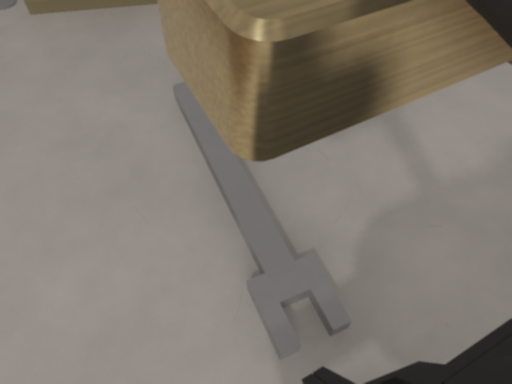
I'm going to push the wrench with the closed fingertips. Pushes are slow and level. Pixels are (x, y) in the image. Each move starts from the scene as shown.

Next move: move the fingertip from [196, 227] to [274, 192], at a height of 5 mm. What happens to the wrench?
It slides, and turns counterclockwise by about 20° (seen from above).

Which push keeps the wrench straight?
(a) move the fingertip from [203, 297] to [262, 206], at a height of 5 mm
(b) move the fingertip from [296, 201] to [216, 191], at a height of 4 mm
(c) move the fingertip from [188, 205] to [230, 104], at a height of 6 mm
(b)

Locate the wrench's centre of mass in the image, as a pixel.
[240, 196]

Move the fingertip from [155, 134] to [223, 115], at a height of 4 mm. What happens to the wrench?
It slides, and turns clockwise by about 15° (seen from above).

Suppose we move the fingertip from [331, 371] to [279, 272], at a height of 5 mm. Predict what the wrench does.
It slides along with almost no turn.

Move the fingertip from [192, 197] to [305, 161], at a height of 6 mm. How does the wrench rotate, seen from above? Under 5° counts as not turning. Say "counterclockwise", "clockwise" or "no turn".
clockwise
